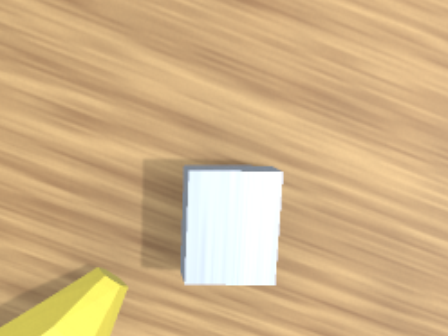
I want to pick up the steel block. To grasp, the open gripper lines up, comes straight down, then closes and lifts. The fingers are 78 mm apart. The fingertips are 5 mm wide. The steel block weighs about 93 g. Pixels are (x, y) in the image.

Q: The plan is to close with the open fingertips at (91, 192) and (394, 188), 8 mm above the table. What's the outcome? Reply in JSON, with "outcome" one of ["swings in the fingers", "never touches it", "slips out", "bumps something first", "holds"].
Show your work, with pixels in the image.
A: Way in: clear.
The fingers overlap it by 10 mm from their tips.
Width at the pads: 22 mm
Once gripped, the pads press on it head-on.
Weight: about 93 g
Center of mass: (228, 224), 8 mm horizontally from the middle of where it's gripped
The pads can hold that.
Answer: {"outcome": "holds"}
